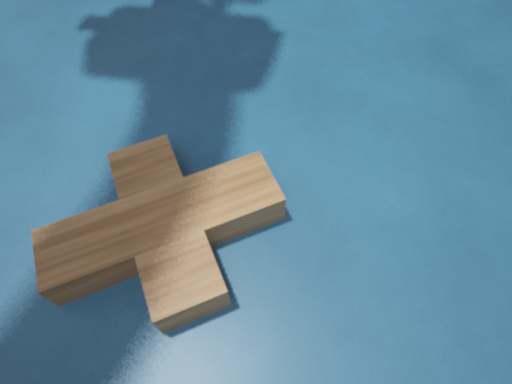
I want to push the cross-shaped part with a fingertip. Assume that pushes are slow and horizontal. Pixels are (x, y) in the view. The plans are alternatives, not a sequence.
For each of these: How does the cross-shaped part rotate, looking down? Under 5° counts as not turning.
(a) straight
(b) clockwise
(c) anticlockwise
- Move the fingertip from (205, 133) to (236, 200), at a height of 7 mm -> b
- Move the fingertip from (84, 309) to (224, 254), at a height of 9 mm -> c
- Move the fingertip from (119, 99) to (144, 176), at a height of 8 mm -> a
